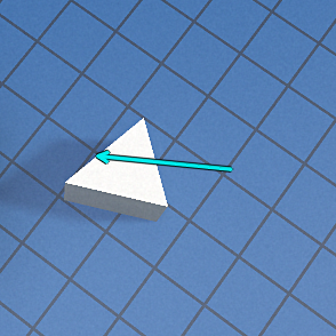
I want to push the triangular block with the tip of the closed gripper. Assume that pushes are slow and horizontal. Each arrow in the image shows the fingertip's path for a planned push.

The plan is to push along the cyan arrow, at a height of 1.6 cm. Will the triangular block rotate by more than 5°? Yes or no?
Yes
